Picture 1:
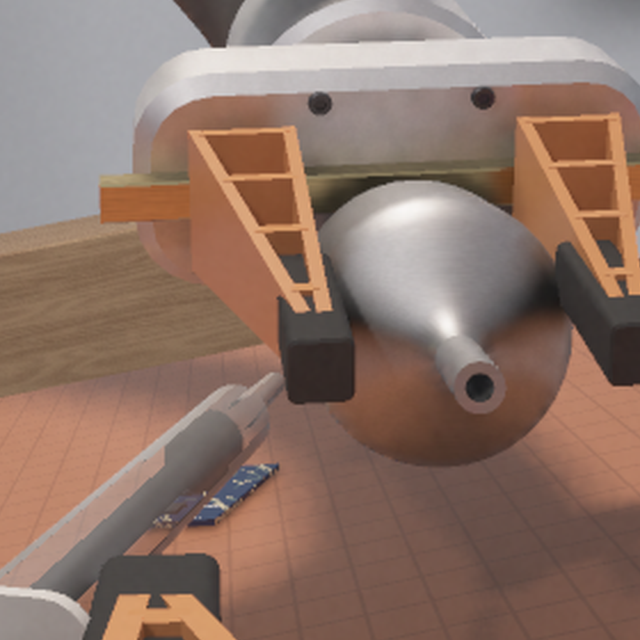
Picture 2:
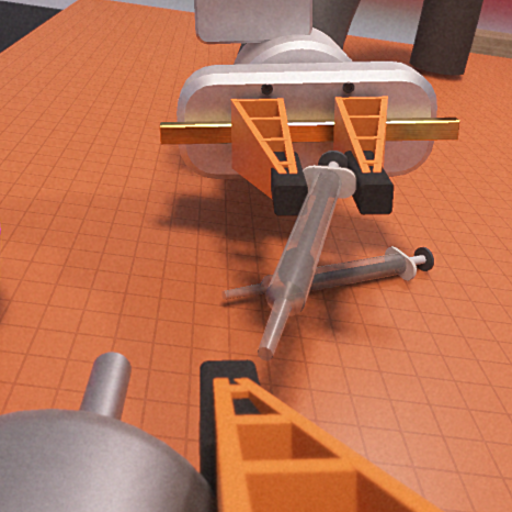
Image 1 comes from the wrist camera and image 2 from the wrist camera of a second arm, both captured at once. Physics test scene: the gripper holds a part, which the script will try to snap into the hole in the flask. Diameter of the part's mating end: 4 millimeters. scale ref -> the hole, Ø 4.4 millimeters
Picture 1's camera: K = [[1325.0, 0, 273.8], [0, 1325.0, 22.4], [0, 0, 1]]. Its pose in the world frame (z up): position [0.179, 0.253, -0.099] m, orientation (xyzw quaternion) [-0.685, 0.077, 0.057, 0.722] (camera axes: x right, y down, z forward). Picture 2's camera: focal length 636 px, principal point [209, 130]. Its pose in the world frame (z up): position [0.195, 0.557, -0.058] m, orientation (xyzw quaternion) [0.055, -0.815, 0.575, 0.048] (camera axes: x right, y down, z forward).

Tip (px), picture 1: [274, 383]
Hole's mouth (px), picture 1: [479, 387]
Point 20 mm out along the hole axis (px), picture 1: [507, 424]
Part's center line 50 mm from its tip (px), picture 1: [162, 489]
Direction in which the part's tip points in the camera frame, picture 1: [0.25, 0.03, 0.97]
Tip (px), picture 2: [265, 354]
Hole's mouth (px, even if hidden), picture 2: [112, 368]
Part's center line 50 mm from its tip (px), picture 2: [306, 239]
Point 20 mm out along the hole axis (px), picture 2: [127, 311]
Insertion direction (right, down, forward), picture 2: [-0.03, 0.30, -0.95]
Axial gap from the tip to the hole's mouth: 0.002 m
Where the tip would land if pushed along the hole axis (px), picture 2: [265, 359]
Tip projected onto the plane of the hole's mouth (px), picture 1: [274, 380]

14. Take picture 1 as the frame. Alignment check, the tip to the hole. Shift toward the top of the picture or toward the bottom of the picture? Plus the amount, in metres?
Down, 0.001 m

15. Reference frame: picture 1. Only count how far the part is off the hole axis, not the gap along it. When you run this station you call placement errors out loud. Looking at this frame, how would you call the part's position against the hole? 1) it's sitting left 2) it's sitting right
1

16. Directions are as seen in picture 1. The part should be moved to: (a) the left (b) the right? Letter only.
b

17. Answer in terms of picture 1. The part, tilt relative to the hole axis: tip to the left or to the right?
Right

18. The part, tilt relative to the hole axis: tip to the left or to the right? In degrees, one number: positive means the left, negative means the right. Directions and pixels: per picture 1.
-16

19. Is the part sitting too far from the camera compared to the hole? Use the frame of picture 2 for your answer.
No
